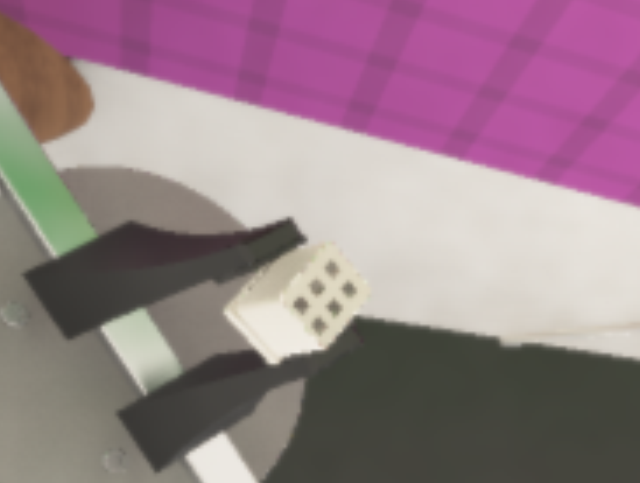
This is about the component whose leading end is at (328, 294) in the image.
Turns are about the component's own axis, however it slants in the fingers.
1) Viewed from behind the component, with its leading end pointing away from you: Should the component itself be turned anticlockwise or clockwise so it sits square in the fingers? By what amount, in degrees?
anticlockwise, 15.3°
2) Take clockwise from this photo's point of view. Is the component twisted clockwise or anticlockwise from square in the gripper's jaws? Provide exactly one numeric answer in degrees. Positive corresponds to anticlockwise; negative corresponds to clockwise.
15.3
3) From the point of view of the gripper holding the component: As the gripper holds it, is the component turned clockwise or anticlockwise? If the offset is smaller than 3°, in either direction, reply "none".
clockwise
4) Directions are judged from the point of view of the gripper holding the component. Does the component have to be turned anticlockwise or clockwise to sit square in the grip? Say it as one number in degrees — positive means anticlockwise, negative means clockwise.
15.3
